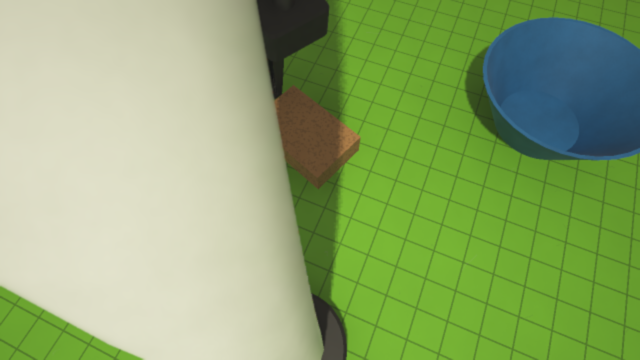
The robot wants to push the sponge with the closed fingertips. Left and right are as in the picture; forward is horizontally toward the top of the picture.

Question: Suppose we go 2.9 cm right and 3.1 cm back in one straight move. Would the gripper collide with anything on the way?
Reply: Yes.
